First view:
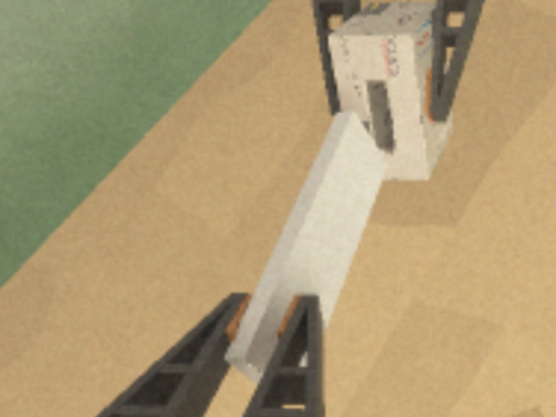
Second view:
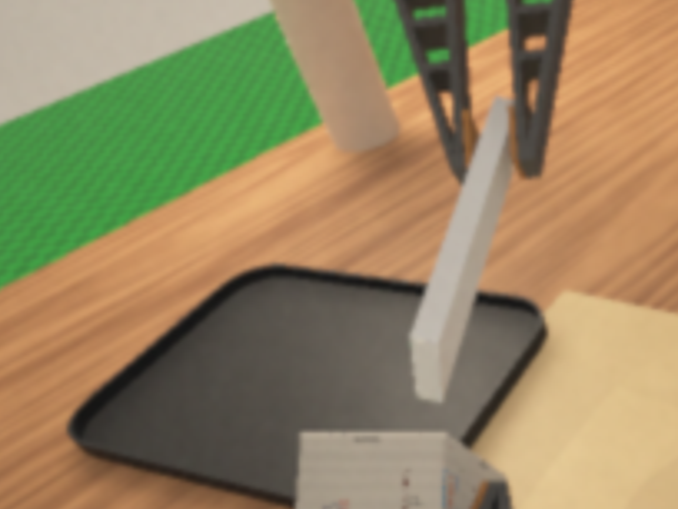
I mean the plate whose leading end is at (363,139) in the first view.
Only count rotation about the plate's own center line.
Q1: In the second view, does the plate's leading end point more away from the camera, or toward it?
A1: Toward
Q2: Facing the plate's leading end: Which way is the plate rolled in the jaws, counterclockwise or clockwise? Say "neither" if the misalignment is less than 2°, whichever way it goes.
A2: Clockwise
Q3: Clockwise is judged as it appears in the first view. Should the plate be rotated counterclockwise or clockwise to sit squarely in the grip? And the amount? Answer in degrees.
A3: 19° clockwise
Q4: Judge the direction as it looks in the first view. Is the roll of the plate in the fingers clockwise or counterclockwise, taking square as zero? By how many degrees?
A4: 19° counterclockwise
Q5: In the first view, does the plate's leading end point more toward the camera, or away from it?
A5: Away
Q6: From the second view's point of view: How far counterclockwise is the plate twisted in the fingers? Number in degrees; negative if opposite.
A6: -19
